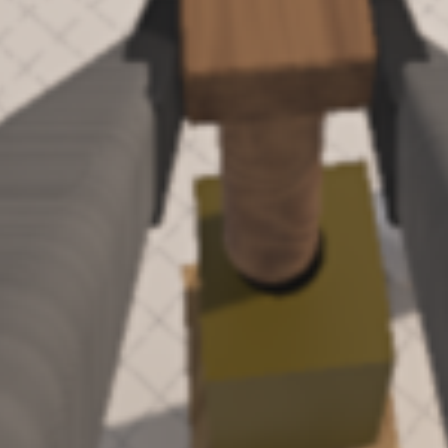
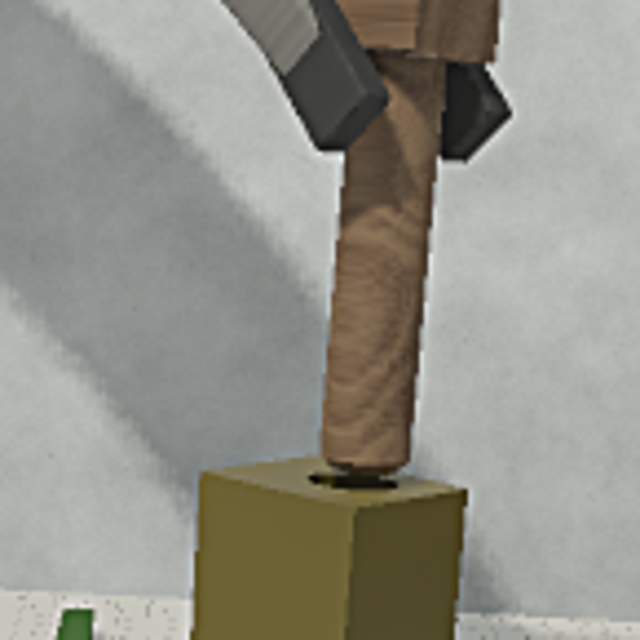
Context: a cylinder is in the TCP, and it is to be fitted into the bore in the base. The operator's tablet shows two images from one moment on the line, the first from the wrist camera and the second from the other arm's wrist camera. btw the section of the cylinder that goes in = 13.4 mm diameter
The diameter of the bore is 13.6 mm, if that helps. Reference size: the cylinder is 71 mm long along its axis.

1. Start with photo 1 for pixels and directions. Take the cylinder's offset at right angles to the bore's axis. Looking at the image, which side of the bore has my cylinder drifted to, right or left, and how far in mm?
Left, 1.2 mm
